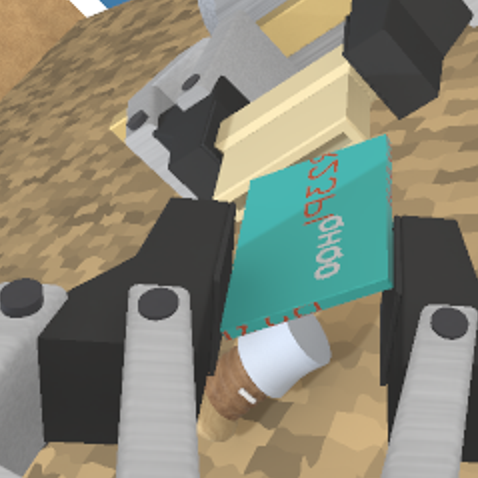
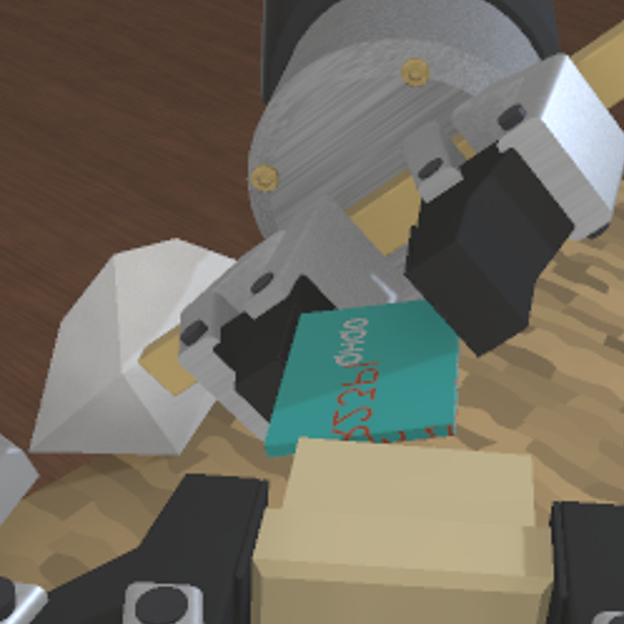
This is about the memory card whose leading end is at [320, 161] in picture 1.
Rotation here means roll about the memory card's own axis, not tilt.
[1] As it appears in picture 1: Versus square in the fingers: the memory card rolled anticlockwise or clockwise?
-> Anticlockwise
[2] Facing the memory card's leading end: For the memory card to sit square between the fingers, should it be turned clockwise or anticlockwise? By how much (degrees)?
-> Anticlockwise, 29°
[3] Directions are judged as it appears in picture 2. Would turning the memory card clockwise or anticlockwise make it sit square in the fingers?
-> Anticlockwise
